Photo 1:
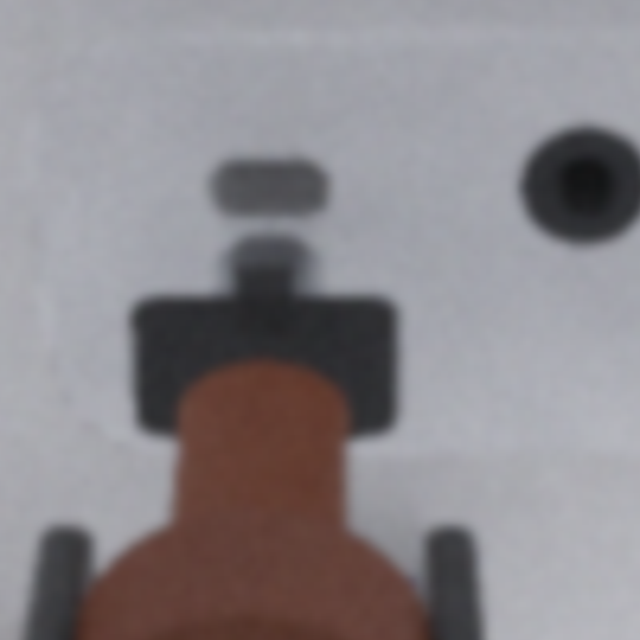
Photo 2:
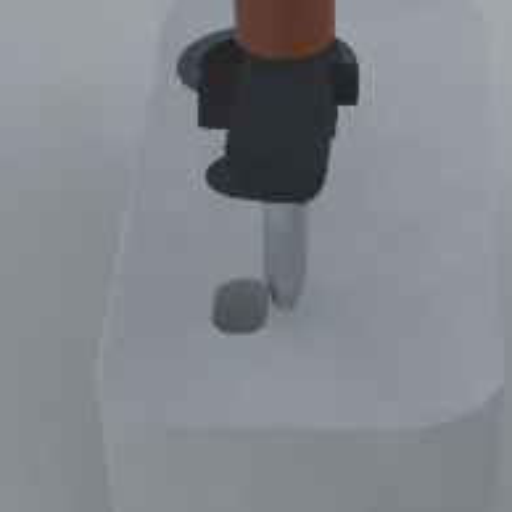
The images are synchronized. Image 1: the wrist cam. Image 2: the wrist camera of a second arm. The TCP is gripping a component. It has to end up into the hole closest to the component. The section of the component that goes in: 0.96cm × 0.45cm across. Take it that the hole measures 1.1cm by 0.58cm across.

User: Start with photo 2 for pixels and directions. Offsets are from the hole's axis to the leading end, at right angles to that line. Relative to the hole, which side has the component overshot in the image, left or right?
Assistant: Right

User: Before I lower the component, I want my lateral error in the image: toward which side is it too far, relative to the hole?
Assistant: The right.

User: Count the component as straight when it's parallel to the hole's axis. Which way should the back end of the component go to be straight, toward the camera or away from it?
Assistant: Toward the camera, by 3°.

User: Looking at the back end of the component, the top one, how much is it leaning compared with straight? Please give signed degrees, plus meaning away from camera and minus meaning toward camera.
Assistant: +3°

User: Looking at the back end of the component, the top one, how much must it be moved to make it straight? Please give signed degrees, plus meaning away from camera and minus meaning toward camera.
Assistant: -3°

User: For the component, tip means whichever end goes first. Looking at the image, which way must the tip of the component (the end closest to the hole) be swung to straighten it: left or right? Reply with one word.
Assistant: right
